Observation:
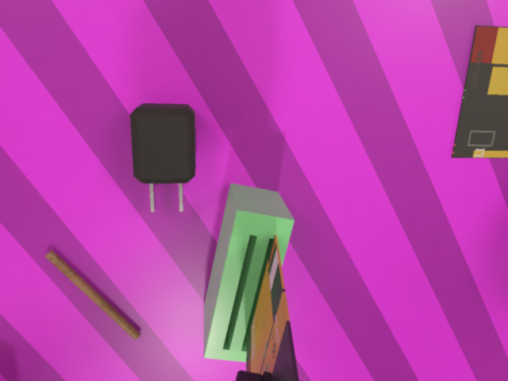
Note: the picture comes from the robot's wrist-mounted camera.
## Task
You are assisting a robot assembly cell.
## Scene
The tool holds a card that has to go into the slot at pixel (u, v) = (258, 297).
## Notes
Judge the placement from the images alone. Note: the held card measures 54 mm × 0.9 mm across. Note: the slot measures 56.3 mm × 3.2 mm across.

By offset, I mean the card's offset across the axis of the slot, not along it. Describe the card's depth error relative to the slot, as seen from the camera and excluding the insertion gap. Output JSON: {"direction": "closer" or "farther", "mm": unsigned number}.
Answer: {"direction": "closer", "mm": 3.5}
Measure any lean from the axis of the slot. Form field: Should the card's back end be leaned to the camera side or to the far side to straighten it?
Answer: The back end should be leaned 4° to the far side.
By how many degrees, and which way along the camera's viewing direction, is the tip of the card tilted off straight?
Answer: 4° away from the camera
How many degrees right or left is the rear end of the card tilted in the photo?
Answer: 6° left.
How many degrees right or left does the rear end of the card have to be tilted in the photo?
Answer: 6° right.
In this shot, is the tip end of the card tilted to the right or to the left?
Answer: It's tilted to the right.
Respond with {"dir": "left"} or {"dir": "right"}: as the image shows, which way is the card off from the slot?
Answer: {"dir": "right"}
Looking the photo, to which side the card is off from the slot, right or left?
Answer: Right
